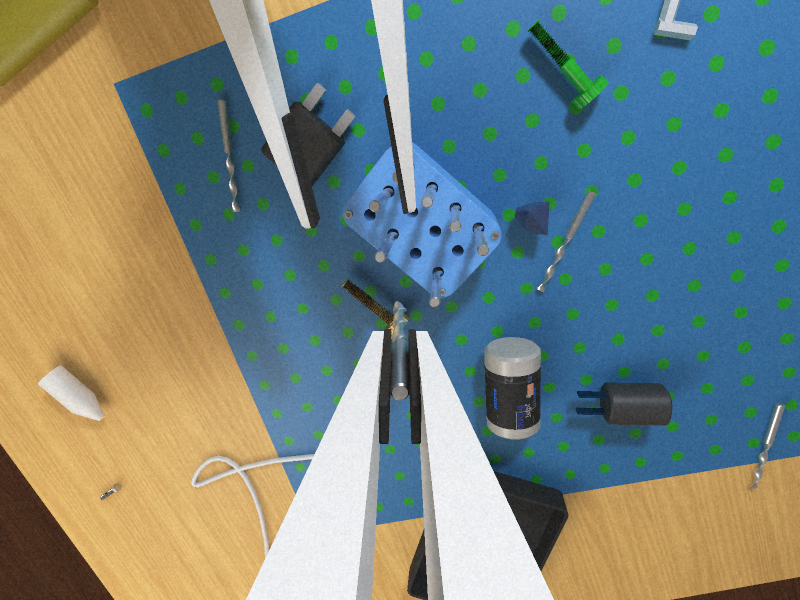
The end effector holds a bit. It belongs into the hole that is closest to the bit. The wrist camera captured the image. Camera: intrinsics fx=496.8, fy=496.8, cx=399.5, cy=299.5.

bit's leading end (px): (400, 306)
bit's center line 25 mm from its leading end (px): (400, 331)
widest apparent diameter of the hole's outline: 12 px
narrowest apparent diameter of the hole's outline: 11 px
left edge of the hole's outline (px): (410, 253)
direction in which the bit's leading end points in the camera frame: [0.00, -0.33, 0.94]
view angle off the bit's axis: 20.1°
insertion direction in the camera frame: [0.10, -0.34, 0.94]
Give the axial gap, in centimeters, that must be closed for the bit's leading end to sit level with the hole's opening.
Can't tell exactly from nearly end-on: probably 6.8 to 9.7 cm. A side view would settle it.
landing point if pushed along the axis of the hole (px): (416, 251)
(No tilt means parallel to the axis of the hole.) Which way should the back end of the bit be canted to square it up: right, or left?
It should be canted left.
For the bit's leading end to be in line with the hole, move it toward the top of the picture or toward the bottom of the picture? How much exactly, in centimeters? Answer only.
0.1 cm down
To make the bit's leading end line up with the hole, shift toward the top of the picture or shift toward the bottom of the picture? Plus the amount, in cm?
0.1 cm down
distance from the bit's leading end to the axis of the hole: 0.1 cm
